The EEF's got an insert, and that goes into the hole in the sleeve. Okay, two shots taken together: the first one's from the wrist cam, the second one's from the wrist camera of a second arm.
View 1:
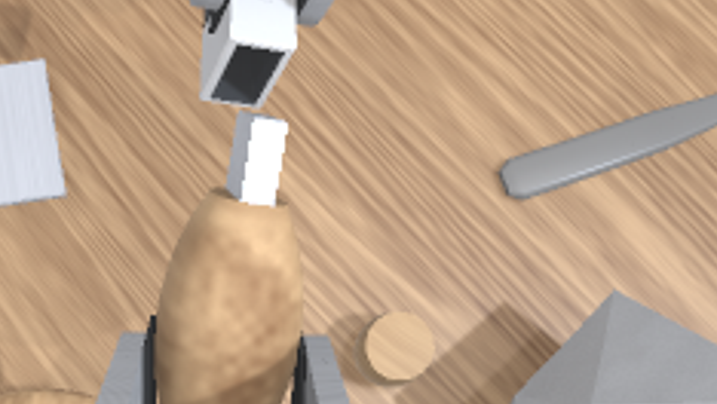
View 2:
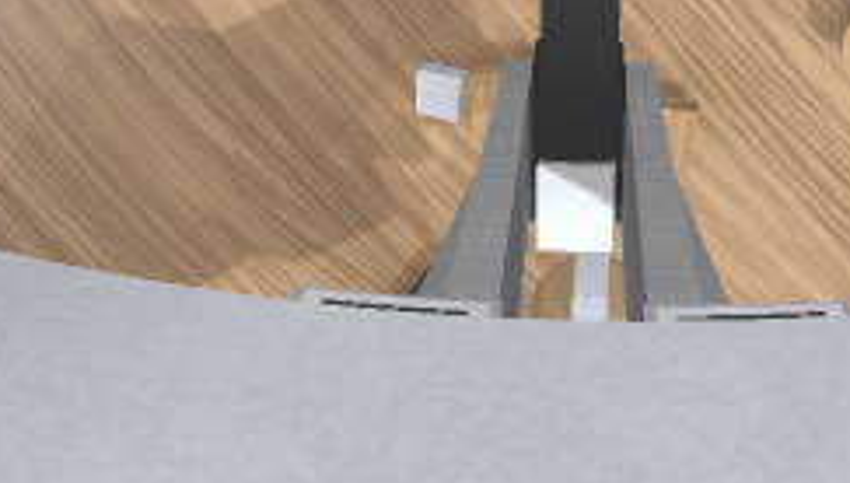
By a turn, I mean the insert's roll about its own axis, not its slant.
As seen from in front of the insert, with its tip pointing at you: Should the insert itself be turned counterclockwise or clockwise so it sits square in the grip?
Clockwise

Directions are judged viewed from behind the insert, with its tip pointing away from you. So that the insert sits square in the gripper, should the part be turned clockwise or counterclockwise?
Counterclockwise
